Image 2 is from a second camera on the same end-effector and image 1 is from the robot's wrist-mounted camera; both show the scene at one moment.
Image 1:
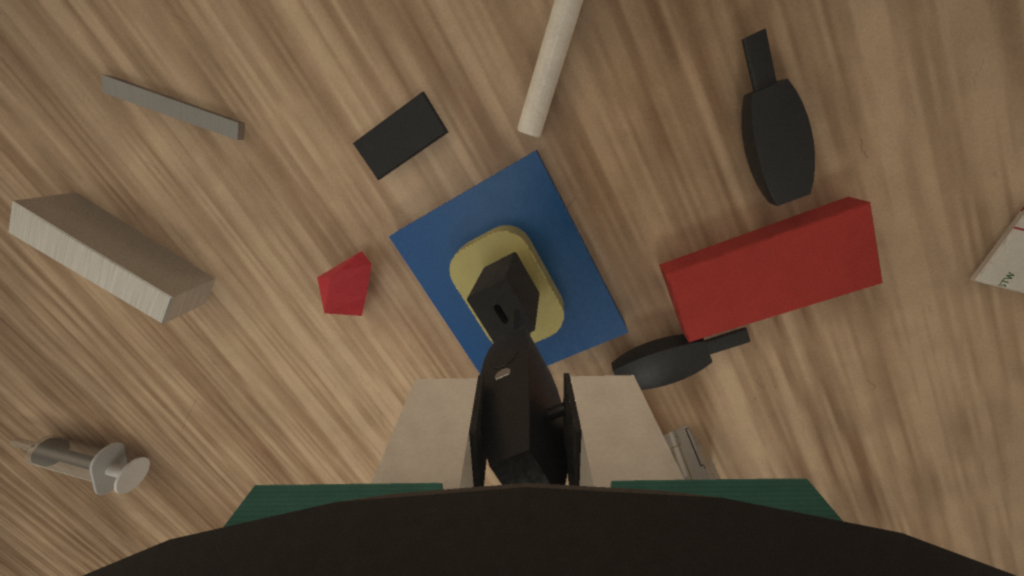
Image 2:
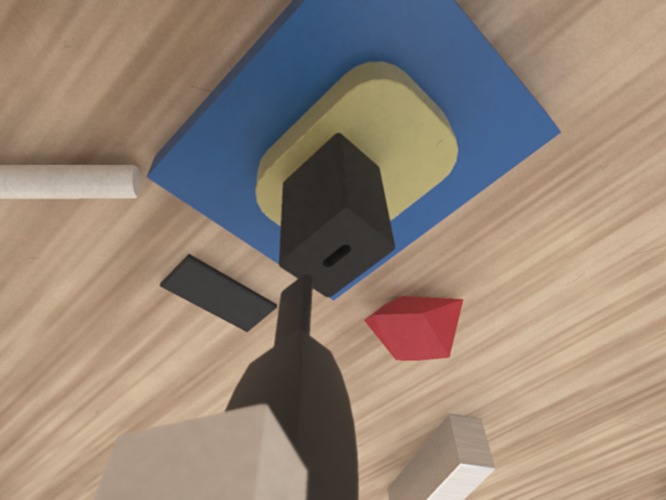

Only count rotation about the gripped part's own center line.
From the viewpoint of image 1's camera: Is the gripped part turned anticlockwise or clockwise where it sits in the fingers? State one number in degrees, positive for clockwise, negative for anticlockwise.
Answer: -25
